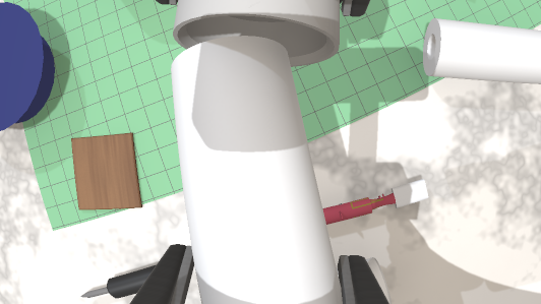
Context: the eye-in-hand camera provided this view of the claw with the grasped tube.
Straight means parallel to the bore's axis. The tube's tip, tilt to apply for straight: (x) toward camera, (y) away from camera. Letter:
x
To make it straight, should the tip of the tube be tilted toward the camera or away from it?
The tip should be tilted 10.9° toward the camera.
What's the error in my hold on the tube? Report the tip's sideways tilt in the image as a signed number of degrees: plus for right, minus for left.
-13.0°
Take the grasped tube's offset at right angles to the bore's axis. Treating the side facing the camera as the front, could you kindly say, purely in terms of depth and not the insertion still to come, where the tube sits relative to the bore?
Behind it
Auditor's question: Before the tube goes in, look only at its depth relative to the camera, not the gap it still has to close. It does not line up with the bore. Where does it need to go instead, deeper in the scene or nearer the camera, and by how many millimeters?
Nearer the camera, 4.6 mm
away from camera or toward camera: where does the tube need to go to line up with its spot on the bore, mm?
toward camera, 4.6 mm
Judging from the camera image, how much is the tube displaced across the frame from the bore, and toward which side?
6.2 mm toward the left
